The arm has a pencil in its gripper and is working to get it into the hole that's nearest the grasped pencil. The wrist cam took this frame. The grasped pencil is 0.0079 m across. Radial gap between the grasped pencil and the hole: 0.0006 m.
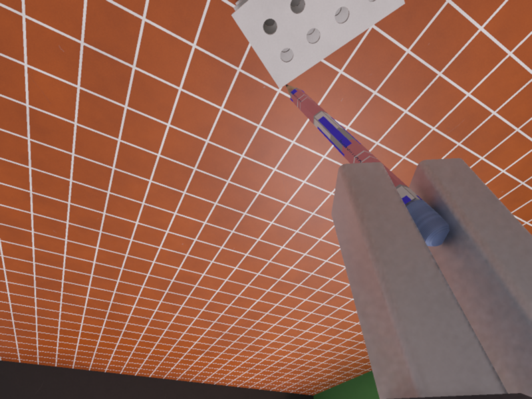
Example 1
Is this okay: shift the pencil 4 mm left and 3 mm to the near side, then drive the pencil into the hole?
No. That move goes the wrong way. Tilt the pencil's tail end 15° left, pivoting on its leading end. Move the pencil 4 mm right and 3 mm to the near side. Then push it straight in.
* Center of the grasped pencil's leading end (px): (286, 85)
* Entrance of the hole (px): (286, 55)
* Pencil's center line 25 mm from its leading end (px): (302, 100)
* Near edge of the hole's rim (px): (285, 48)
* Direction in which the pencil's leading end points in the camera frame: [-0.28, -0.62, 0.73]
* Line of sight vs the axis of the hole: 17°
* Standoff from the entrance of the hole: 42 mm
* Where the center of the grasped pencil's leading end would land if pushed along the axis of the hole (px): (281, 61)
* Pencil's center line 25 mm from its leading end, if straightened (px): (289, 103)
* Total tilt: 15°
